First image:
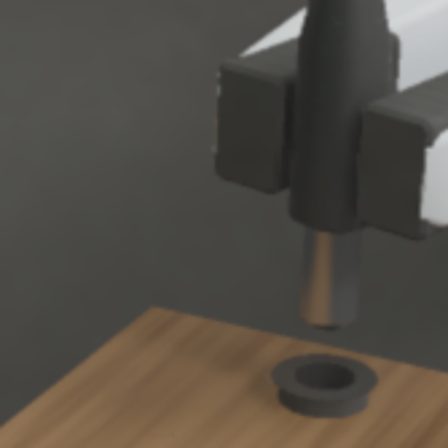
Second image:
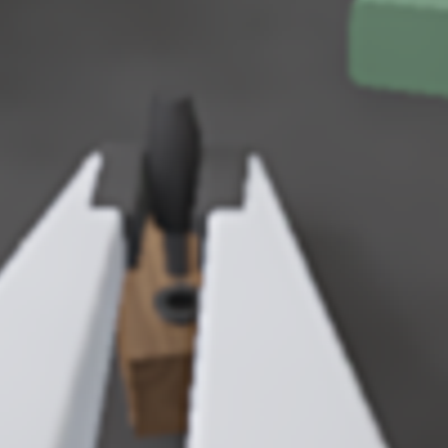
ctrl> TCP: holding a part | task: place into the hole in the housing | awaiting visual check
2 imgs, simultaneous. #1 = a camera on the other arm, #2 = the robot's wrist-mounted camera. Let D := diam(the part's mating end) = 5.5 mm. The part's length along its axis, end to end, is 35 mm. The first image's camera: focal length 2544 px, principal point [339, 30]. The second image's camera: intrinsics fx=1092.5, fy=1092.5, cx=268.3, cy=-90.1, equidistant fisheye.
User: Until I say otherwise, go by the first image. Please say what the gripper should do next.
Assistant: It's lined up and straight, so guide it straight in.
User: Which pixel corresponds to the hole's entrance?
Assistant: [324, 377]
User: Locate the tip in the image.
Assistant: [327, 321]
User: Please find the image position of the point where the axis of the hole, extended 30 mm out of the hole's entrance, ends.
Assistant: [343, 80]
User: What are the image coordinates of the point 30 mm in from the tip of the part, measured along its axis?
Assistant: [346, 20]
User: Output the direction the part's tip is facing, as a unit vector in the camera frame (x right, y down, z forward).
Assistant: [-0.06, 0.95, 0.30]
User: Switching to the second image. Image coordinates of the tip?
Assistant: [179, 273]
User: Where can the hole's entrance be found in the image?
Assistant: [181, 300]
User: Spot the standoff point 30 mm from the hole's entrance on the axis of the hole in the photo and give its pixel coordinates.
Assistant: [174, 153]
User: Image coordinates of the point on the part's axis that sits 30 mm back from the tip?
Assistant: [172, 121]
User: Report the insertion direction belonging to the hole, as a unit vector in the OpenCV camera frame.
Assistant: [0.00, 0.95, 0.30]
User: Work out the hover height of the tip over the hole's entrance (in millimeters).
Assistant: 6 mm
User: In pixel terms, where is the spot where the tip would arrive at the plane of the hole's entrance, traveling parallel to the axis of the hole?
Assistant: [181, 300]
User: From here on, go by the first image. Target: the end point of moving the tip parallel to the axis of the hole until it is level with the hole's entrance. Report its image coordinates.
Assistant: [324, 377]
